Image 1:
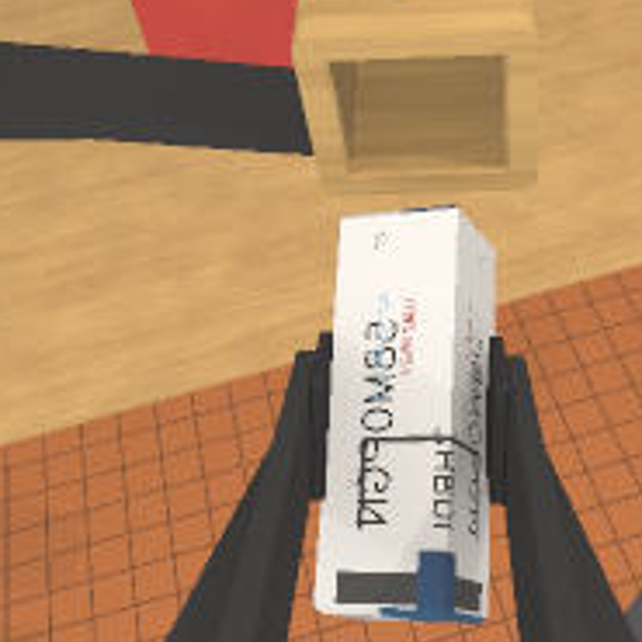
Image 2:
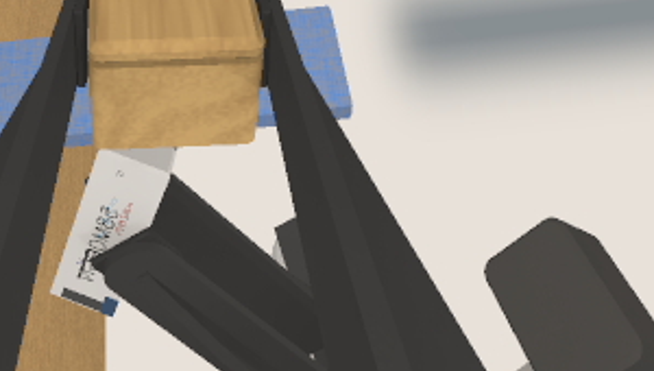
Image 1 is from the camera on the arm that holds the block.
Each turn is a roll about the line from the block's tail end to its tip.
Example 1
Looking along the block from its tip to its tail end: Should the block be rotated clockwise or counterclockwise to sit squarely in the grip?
Counterclockwise
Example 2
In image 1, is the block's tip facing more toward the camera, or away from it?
Away
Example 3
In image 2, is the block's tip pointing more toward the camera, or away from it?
Toward
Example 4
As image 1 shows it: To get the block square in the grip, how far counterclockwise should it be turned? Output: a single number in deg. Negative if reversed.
-21.2
